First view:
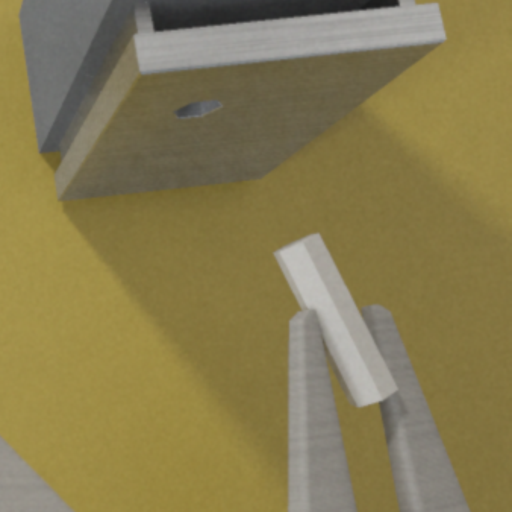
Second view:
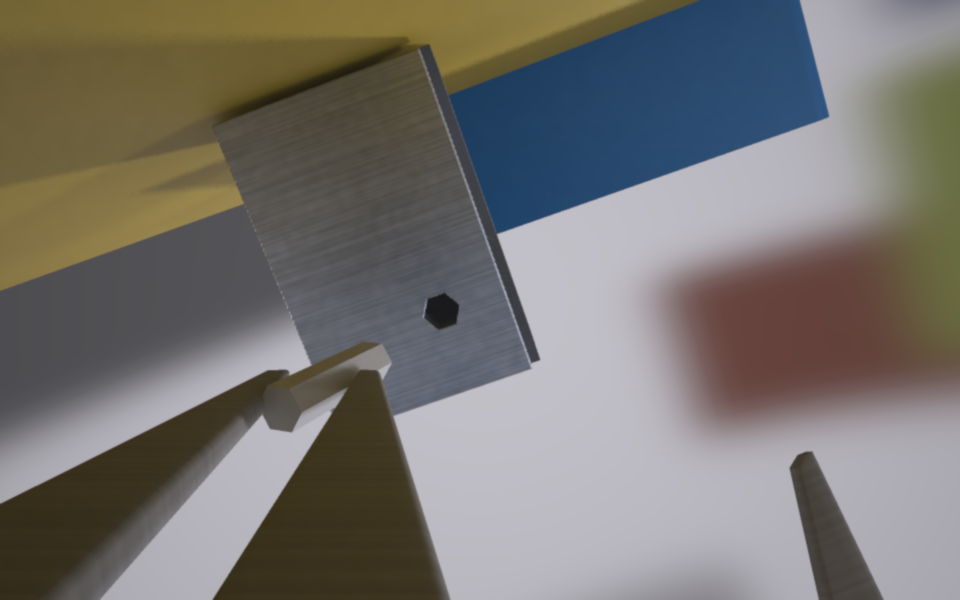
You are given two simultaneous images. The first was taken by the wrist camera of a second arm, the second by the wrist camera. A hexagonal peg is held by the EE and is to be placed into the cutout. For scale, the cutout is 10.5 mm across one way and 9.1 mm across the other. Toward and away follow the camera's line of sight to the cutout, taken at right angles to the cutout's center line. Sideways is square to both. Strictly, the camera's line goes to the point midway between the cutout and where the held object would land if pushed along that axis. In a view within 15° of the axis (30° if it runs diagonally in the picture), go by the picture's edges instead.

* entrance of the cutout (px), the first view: (197, 109)
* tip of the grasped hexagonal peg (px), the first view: (295, 243)
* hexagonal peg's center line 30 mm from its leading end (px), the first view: (362, 375)
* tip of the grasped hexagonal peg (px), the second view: (373, 360)
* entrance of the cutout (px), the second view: (441, 311)
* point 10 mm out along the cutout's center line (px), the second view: (439, 319)
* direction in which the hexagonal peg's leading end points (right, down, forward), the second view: [0.35, -0.18, 0.92]
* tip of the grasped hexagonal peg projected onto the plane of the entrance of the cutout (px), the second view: (390, 330)
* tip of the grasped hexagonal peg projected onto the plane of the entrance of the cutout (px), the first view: (268, 101)

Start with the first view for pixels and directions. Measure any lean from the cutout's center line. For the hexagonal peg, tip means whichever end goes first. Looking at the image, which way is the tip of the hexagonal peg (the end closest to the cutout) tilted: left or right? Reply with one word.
left

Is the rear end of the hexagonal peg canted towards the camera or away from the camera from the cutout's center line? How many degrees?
away, 14 degrees

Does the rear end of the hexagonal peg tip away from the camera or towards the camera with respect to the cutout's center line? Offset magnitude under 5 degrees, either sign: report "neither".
away

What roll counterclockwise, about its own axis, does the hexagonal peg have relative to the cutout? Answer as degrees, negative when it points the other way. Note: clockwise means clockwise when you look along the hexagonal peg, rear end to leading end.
-20

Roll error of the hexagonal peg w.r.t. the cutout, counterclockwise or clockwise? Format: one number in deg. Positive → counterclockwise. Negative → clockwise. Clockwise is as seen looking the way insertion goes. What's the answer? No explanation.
-20

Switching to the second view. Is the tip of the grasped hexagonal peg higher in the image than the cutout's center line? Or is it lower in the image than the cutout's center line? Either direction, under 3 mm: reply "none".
lower
